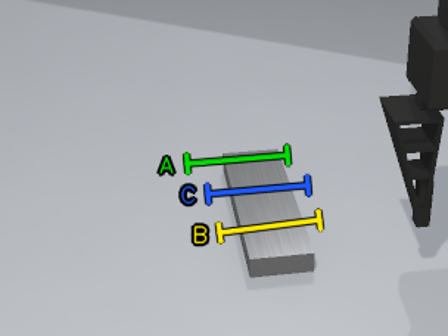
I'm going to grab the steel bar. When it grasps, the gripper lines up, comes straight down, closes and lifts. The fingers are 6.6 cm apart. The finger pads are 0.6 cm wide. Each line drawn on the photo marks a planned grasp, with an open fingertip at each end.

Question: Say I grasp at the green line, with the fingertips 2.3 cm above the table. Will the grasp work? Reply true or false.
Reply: false
